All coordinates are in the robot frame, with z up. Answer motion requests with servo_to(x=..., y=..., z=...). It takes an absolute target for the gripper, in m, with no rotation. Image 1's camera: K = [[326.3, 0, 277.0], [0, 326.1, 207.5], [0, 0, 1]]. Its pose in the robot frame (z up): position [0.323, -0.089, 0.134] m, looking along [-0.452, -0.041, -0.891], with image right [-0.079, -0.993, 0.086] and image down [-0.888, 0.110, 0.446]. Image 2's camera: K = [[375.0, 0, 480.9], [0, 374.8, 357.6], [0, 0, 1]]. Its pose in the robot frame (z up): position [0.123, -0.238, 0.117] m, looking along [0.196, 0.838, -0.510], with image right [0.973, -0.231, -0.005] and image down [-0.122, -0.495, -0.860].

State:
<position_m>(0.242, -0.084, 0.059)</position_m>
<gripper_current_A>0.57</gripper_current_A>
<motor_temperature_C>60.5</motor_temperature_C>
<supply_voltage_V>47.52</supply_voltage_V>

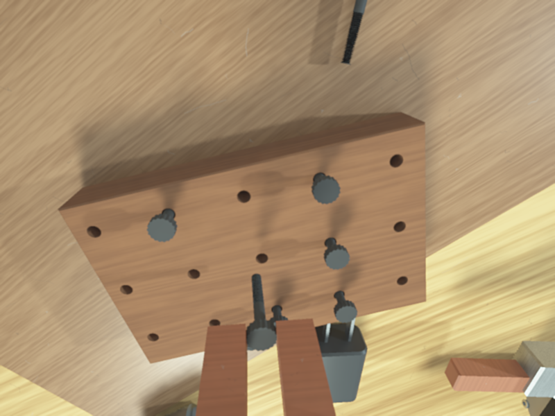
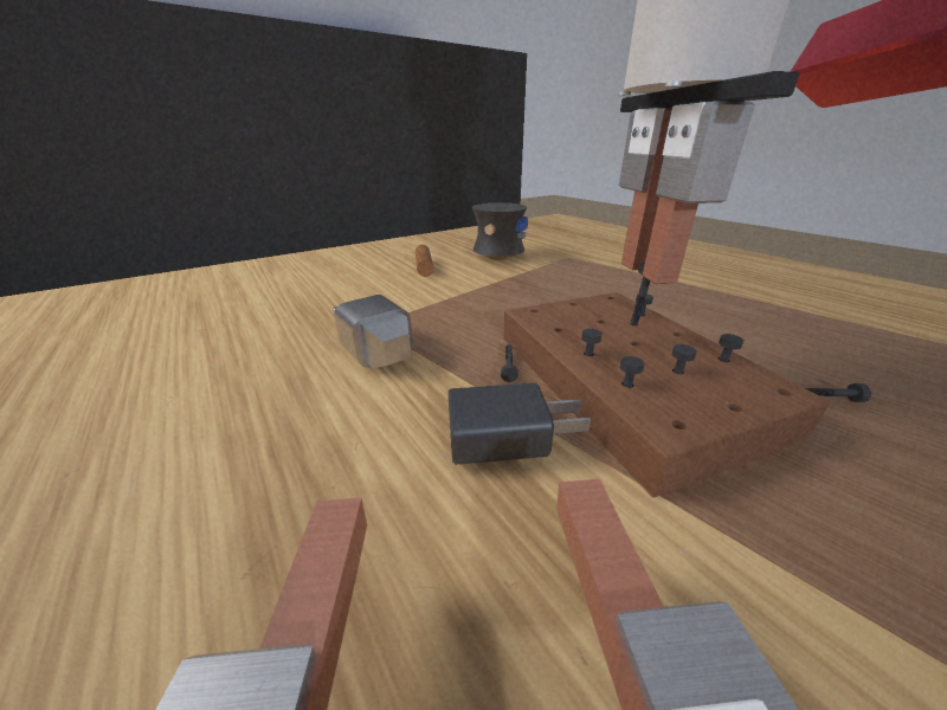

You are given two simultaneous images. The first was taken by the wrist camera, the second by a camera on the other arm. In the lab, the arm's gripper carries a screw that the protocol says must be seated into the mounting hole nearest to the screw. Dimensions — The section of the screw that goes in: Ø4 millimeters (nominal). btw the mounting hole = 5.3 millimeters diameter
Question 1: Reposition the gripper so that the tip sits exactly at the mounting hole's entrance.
servo_to(x=0.243, y=-0.087, z=0.049)
